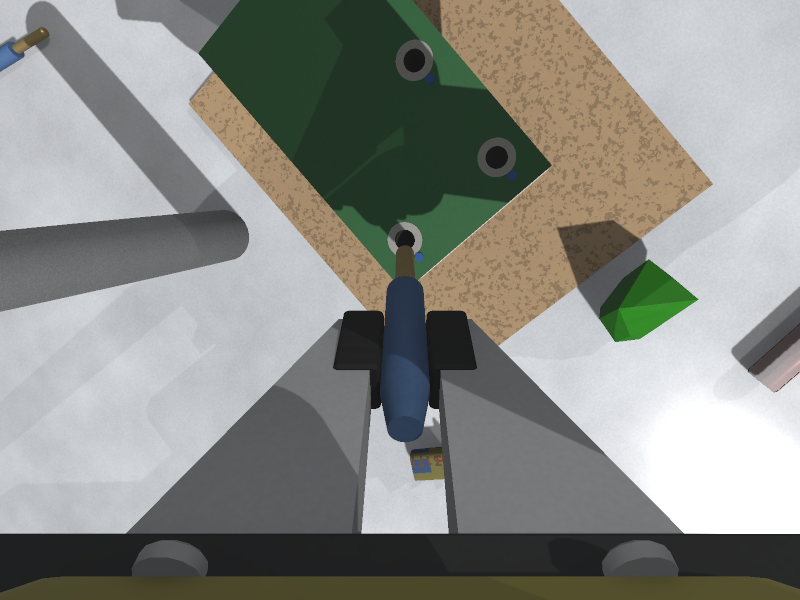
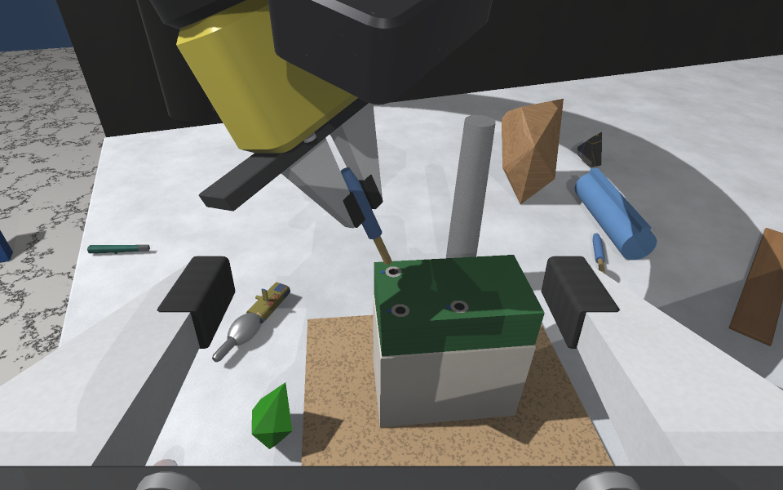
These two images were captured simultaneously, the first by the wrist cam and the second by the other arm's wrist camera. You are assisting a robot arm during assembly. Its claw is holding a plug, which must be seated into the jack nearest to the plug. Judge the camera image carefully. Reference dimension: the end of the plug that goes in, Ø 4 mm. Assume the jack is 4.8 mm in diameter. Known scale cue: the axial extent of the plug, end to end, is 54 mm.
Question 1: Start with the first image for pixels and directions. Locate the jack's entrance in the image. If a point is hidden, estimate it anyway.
(404, 239)
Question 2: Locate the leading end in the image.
(405, 252)
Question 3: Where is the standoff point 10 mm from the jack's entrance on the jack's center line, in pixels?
(394, 244)
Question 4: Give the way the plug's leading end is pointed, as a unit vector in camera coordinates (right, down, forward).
[0.00, -0.50, 0.86]
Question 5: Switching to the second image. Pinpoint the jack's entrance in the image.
(393, 271)
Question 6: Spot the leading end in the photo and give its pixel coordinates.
(388, 262)
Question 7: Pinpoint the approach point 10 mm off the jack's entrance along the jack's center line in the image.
(393, 256)
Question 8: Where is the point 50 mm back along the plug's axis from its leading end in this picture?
(348, 177)
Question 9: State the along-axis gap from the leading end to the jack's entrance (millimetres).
5.5 mm
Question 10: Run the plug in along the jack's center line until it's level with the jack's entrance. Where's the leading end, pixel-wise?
(388, 271)
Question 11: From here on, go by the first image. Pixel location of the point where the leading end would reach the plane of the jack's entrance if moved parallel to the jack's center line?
(410, 249)
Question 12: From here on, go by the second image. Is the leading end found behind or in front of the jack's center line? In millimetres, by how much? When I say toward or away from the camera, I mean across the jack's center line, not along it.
behind, 0.2 mm
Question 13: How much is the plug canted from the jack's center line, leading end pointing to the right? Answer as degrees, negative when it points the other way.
+22
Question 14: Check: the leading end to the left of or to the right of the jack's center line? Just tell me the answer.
left
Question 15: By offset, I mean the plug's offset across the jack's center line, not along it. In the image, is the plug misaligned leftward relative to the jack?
Yes
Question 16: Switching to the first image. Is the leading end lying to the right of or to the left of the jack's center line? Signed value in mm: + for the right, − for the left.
+1.2
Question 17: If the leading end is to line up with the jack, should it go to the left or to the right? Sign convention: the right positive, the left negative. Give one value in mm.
-1.2
